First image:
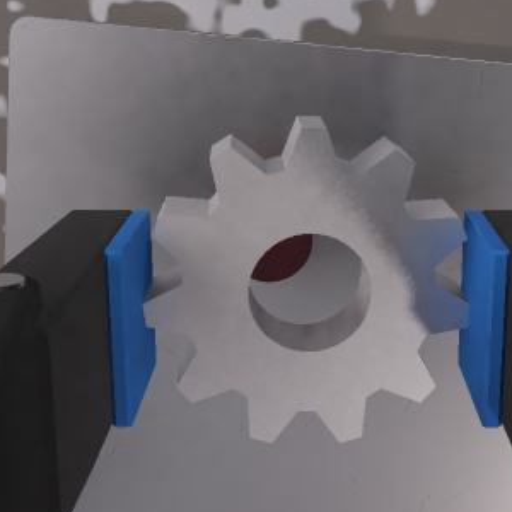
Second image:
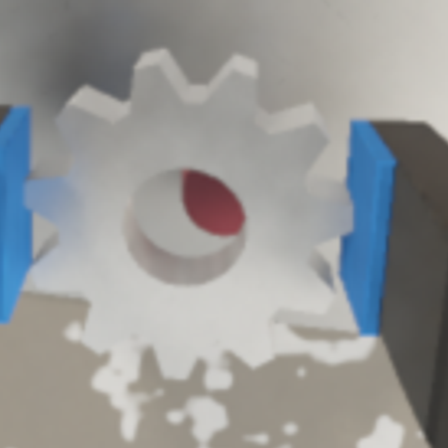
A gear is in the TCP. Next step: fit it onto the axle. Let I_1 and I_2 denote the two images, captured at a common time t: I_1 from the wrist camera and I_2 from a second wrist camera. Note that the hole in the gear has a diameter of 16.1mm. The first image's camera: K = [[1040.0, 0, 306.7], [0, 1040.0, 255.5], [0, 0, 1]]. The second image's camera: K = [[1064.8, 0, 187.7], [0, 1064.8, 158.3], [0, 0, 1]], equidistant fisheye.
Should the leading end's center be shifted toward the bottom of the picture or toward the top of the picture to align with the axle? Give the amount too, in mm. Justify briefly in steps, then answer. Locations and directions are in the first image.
Leading end at x=304, y=269, axle at x=268, y=240
Gap along the axis ≈ 9.8 mm
Pushed straight on, it lands at x=304, y=251
Its miss has a component of 11.6 px toward the bottom of the picture
Scale that way ≈ 6.48 px/mm
Offset = 11.6 / 6.48 = 1.8 mm
Answer: 1.8 mm up
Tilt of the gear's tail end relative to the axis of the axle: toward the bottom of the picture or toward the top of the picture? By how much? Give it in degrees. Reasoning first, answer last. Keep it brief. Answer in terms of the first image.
Leading end at x=304, y=269
10 mm back along its center line: x=309, y=290
If it were straight, that would be at x=304, y=291
The difference has a component of 0.2 px toward the top of the picture
At about 7.29 px/mm, that's 0.2 / 7.29 = 0.0 mm
Its tail end leans asin(0.0 / 10) = 0° that way
Answer: 0°
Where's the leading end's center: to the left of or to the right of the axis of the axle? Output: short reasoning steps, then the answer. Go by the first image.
Leading end at x=304, y=269, axle at x=268, y=240
Gap along the axis ≈ 9.8 mm
Pushed straight on, it lands at x=304, y=251
Its miss has a component of 35.8 px right
Scale that way ≈ 6.7 px/mm
Offset = 35.8 / 6.7 = 5.3 mm
Answer: right
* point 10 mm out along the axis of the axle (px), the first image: x=266, y=257
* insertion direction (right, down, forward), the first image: [0.00, -0.26, 0.96]
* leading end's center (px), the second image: x=190, y=202
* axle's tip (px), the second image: x=226, y=194
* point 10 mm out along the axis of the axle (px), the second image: x=228, y=216
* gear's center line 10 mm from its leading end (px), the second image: x=185, y=225
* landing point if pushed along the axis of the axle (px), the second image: x=190, y=181
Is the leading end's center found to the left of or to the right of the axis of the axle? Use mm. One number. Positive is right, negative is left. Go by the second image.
-5.1
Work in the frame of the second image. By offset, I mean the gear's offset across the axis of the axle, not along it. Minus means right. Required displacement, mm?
-5.1 mm
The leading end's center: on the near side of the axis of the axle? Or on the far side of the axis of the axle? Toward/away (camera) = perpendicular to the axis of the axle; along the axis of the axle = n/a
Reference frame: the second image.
near side
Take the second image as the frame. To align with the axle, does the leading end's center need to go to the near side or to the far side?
far side
